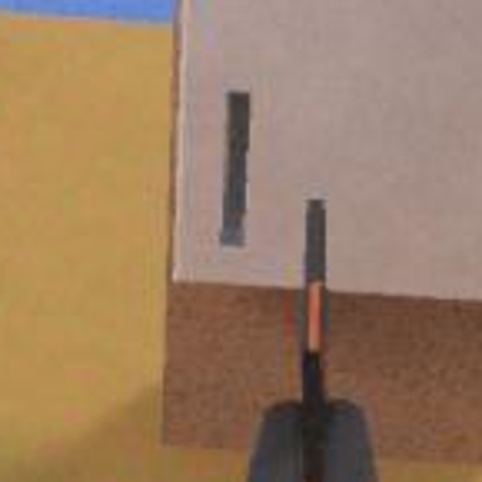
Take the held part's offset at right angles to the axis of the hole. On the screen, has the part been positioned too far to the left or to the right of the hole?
It has been positioned too far to the right.
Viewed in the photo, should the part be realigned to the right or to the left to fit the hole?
Left
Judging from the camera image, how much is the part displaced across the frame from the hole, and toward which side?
12.3 mm toward the right
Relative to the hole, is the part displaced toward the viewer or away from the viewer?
Toward the viewer
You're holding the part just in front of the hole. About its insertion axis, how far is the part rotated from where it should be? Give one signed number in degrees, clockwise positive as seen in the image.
-5°
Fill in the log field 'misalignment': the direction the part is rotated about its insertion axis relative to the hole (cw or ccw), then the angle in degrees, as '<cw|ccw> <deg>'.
ccw 5
